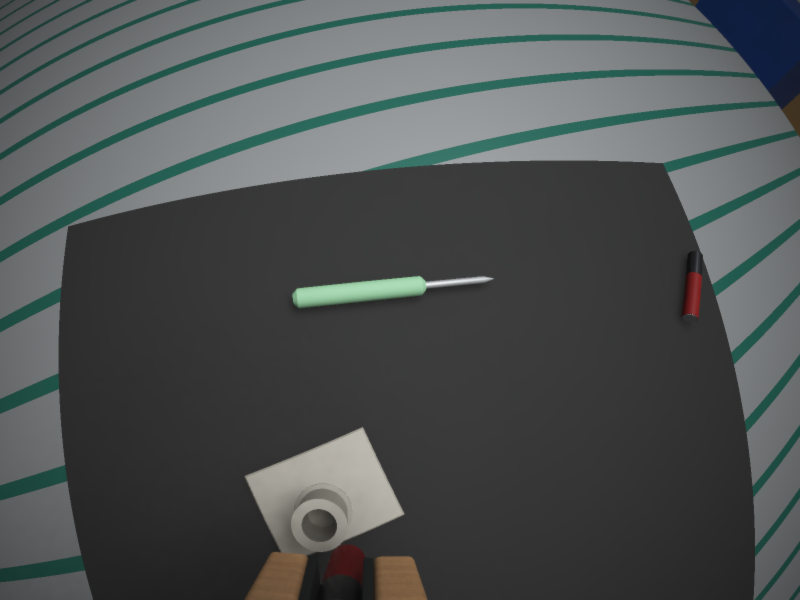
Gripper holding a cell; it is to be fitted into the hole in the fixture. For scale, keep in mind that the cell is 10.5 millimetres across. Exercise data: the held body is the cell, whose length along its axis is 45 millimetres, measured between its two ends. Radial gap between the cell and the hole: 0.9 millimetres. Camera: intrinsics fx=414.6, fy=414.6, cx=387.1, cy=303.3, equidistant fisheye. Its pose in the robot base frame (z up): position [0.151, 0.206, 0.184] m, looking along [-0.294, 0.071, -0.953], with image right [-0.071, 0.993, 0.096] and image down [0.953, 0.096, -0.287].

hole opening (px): (319, 525)
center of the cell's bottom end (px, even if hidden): (348, 559)
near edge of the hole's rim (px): (321, 509)
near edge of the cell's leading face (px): (349, 544)
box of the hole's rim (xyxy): [301, 509, 337, 542]
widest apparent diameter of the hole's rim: 36 px
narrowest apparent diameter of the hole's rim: 33 px
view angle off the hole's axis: 14 deg
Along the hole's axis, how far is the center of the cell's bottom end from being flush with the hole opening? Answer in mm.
Hard to tell when looking along the axis: probably 15 to 31 mm. A look from the side would help.
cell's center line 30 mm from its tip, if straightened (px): (348, 598)
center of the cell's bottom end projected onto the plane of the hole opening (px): (347, 541)
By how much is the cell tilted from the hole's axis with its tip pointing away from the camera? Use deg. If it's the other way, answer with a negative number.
0
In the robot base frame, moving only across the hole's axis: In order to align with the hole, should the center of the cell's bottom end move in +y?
no
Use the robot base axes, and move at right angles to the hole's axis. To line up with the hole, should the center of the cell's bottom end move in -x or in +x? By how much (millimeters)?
-x, 5.1 mm
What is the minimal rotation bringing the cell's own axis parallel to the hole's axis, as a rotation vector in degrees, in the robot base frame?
[-4, 0, 0]
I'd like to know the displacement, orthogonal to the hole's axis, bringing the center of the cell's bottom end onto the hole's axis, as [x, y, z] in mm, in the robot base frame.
[-5.1, -10.2, 0.0]
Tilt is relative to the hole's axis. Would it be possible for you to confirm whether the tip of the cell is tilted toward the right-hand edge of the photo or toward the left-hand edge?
It is tilted toward the right-hand edge.
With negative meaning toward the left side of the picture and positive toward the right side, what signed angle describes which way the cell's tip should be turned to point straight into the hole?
-4°
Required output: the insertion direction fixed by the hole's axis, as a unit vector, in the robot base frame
[0.00, 0.00, -1.00]
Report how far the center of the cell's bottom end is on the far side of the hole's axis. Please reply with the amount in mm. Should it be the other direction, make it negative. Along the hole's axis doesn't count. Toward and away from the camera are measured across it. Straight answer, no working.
4.6
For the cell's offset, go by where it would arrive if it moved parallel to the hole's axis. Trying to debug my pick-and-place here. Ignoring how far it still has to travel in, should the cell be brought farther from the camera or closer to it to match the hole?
Closer
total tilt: 4 deg
